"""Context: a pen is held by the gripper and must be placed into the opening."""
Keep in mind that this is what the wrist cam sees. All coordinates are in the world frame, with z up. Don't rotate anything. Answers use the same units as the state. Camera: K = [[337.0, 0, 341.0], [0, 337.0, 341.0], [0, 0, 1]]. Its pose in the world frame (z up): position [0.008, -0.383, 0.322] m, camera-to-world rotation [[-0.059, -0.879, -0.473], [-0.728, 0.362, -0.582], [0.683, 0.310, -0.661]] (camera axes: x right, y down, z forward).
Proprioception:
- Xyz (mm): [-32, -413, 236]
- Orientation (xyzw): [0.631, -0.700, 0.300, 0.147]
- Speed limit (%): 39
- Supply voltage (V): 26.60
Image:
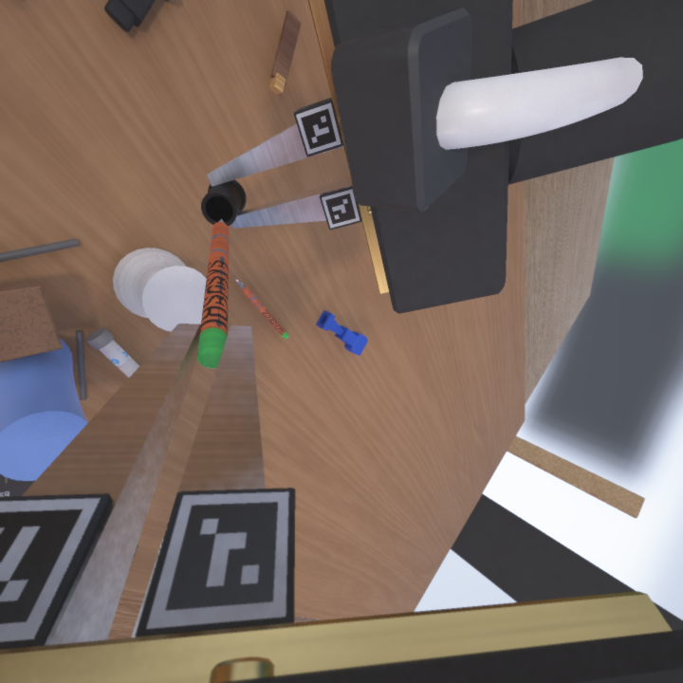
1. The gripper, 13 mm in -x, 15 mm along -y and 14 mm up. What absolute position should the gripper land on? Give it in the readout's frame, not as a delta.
[-45, -428, 250]
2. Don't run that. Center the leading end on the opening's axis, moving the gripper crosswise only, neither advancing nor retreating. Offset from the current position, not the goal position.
[4, 1, 0]
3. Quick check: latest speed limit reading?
39%
